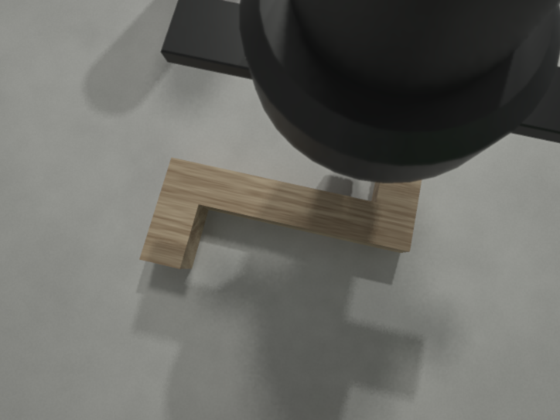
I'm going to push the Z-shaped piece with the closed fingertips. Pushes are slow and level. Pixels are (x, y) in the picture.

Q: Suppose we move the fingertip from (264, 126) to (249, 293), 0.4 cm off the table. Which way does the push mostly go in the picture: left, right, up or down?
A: down

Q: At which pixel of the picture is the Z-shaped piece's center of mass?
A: (288, 206)

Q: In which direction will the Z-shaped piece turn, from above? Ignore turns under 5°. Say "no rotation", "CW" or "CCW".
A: CCW
